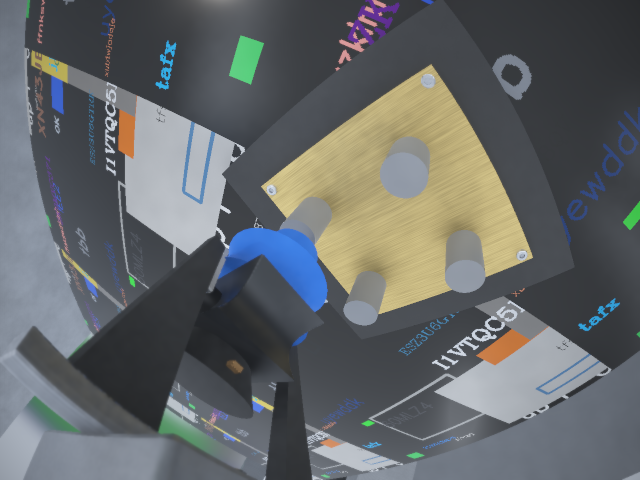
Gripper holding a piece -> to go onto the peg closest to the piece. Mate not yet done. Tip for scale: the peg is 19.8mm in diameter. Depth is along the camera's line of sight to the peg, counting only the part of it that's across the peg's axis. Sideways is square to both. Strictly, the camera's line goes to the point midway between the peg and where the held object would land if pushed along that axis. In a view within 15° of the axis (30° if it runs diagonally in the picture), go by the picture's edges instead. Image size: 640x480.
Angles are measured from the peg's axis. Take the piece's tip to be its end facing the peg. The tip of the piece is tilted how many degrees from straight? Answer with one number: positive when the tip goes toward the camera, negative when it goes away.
+2°

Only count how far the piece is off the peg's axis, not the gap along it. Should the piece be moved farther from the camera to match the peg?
Yes

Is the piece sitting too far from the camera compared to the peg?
No

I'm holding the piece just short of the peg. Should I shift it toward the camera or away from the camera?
I should shift it away from the camera.

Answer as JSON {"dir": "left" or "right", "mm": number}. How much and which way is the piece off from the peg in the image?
{"dir": "right", "mm": 2.8}

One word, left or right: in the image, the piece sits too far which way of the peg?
right
